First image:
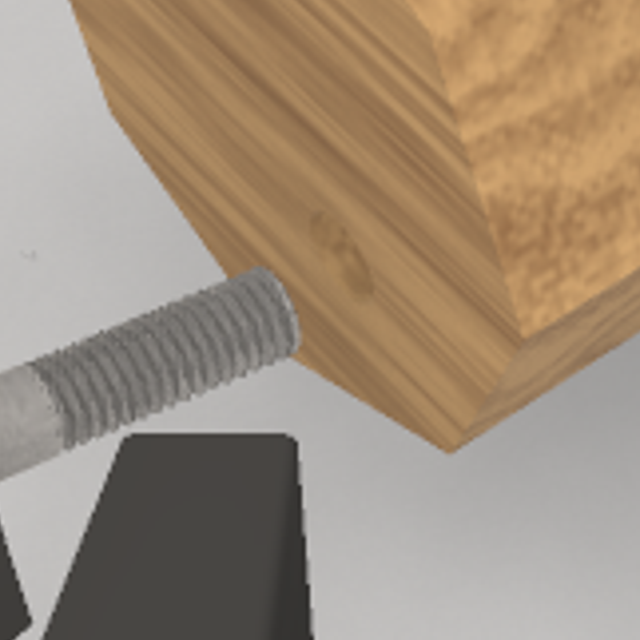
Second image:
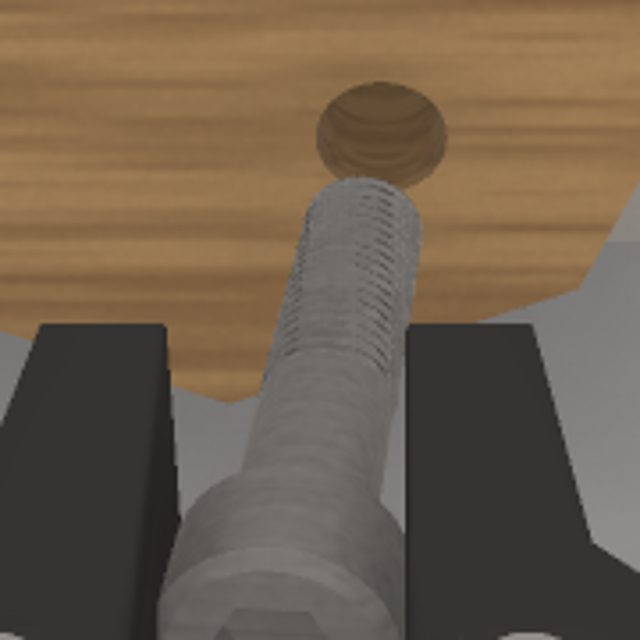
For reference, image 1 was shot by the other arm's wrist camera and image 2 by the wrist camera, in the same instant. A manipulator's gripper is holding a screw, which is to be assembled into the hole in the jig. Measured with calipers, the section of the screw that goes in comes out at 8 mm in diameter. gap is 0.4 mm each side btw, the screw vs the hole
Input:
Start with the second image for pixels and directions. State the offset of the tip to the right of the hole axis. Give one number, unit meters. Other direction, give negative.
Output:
-0.001

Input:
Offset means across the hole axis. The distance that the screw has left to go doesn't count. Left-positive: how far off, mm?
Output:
1 mm
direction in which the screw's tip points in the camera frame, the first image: [0.81, -0.34, 0.48]

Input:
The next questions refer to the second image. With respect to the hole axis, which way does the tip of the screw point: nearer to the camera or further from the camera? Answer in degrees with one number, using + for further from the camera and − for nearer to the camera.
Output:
6.2
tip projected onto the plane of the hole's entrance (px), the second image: (364, 178)
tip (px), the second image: (363, 227)
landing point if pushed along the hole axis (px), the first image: (335, 274)
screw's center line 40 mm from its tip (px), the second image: (284, 609)
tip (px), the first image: (277, 309)

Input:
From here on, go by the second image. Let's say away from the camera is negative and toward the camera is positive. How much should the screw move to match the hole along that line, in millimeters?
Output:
+3 mm
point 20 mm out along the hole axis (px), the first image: (135, 381)
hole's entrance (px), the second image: (381, 138)
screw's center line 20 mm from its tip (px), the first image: (55, 403)
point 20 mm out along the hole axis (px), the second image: (379, 320)
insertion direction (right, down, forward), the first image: [0.76, -0.46, 0.45]
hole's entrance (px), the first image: (341, 257)
